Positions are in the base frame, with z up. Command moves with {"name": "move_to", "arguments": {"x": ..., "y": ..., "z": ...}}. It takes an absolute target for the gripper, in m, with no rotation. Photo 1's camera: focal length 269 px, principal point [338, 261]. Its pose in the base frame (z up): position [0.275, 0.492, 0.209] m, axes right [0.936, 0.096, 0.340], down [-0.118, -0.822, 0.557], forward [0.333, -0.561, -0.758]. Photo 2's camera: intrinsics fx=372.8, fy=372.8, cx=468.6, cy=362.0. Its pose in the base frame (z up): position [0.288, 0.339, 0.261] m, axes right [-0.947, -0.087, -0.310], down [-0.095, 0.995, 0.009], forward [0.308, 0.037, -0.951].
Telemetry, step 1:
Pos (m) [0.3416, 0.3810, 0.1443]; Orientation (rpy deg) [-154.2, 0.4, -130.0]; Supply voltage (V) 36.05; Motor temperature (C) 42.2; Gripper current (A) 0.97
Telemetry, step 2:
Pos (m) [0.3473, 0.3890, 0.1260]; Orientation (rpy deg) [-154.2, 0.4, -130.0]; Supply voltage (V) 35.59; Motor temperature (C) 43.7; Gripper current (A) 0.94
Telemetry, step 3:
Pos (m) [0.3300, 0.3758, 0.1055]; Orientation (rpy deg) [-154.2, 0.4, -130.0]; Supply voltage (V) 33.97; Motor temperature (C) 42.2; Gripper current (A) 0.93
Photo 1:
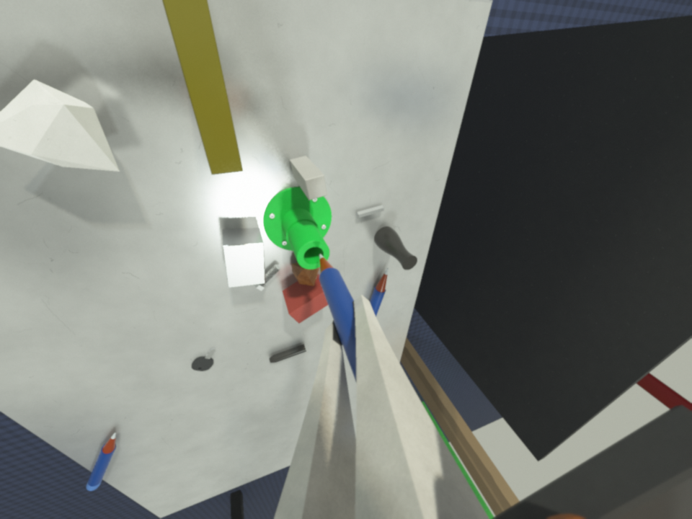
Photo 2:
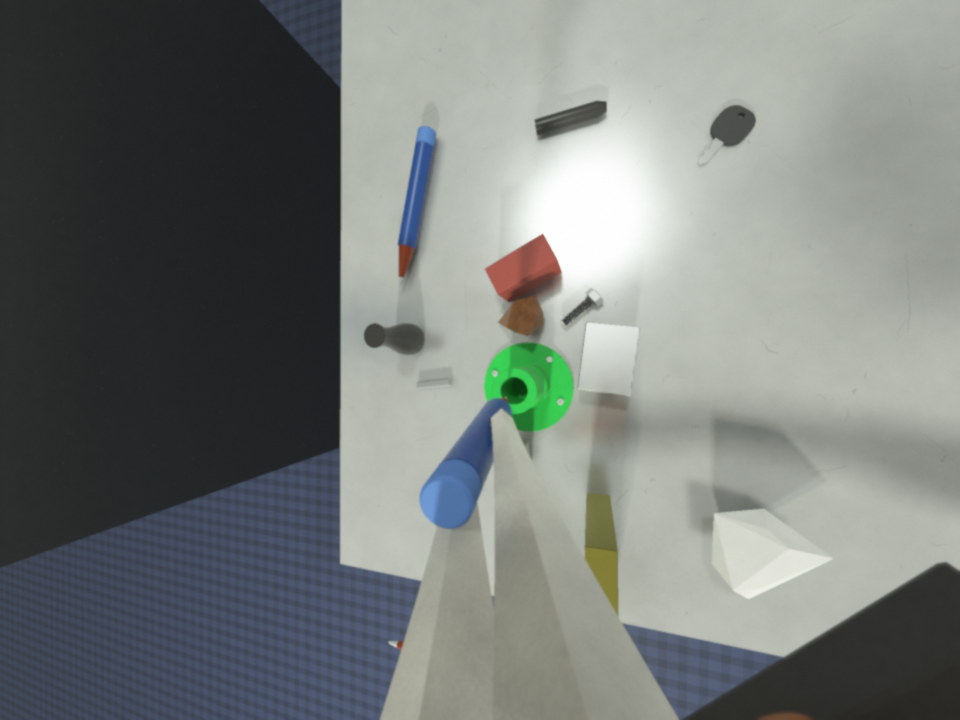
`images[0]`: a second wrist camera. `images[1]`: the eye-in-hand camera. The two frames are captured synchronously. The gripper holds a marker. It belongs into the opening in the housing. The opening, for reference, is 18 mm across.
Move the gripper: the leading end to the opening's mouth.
{"name": "move_to", "arguments": {"x": 0.3264, "y": 0.3713, "z": 0.0988}}

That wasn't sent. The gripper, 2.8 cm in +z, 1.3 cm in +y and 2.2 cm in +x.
{"name": "move_to", "arguments": {"x": 0.3520, "y": 0.3888, "z": 0.1335}}

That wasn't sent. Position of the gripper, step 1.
[0.3416, 0.3810, 0.1443]
